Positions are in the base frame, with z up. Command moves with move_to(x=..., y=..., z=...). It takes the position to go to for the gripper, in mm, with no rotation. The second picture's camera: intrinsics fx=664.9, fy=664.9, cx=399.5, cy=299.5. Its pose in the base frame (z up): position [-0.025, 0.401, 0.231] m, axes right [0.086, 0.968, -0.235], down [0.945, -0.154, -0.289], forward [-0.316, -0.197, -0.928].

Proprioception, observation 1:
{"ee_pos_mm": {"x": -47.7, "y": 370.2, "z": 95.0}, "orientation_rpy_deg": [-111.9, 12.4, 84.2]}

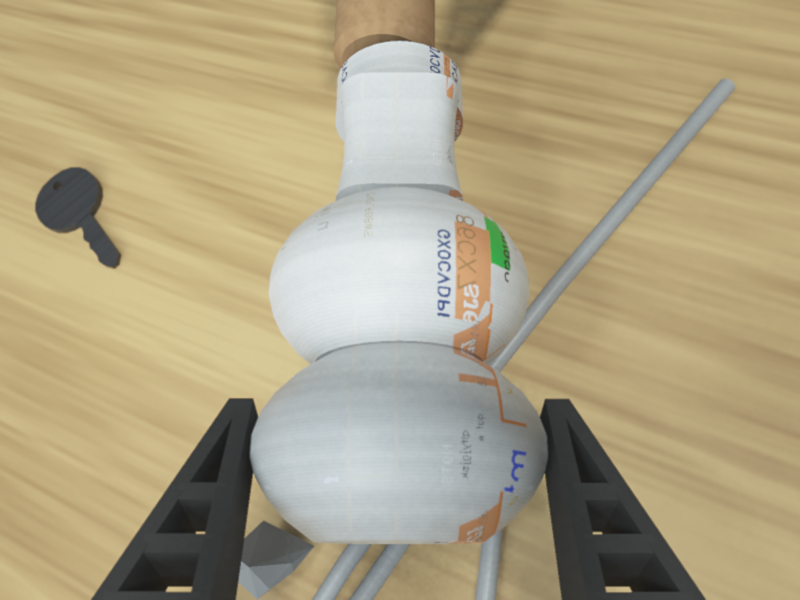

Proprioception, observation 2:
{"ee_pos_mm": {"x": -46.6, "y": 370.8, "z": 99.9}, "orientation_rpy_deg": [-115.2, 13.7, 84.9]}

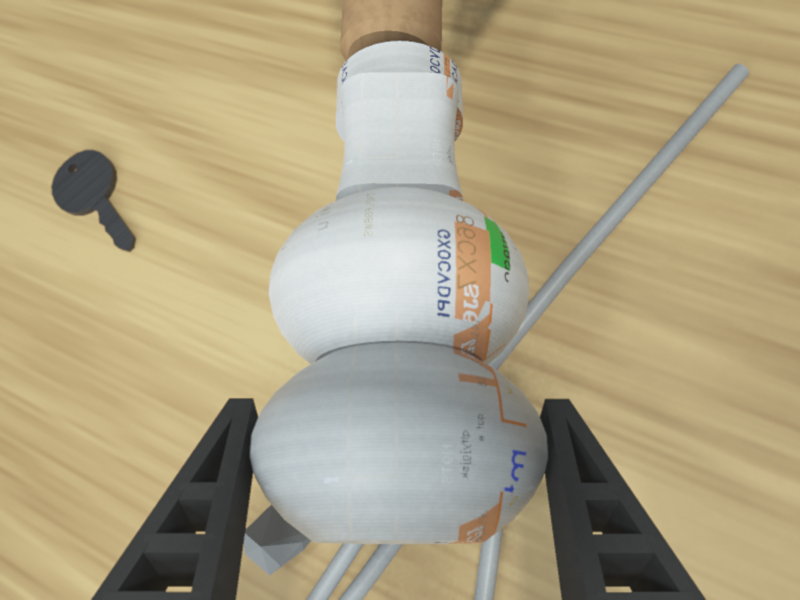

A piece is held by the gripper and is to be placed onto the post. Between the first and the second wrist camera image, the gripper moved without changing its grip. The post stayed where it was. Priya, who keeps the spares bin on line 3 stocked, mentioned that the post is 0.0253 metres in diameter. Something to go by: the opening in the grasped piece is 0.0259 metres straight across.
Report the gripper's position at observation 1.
{"x": -47.7, "y": 370.2, "z": 95.0}

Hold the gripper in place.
move_to(x=-46.6, y=370.8, z=99.9)
